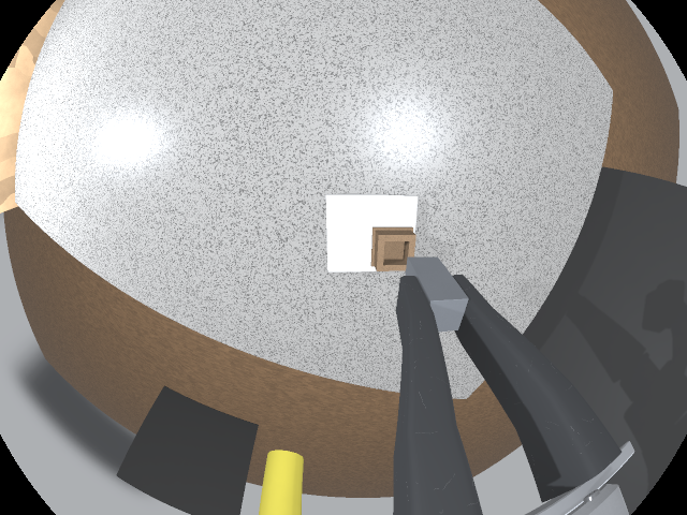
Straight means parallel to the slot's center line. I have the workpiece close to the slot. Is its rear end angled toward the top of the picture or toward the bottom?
Bottom
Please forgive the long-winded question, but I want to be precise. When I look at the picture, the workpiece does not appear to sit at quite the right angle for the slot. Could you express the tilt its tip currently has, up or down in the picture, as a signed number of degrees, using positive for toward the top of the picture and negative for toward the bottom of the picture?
+4°
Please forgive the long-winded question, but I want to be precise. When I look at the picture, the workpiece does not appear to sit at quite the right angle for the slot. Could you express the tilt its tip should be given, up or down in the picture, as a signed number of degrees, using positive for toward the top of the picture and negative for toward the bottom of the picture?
-4°
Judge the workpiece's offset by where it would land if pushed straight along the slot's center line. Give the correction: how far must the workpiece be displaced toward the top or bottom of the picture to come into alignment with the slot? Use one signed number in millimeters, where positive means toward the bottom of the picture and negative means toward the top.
+6 mm
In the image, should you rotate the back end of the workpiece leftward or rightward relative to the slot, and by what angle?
Rightward, 2°
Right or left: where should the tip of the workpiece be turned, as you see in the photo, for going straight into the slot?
left
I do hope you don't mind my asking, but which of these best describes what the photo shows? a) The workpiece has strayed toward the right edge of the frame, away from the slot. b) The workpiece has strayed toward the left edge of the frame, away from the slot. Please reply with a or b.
a
